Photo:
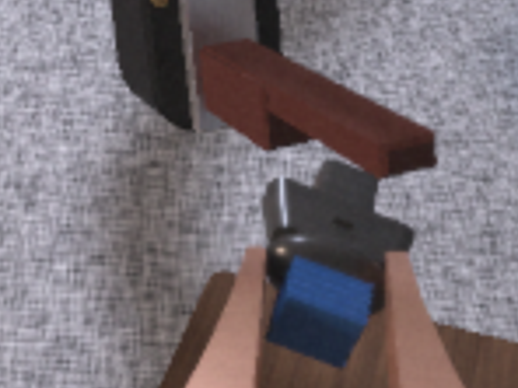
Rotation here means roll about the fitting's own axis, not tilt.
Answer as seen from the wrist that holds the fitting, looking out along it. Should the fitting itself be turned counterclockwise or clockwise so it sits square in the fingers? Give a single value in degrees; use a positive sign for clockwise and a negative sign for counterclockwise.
-19.1
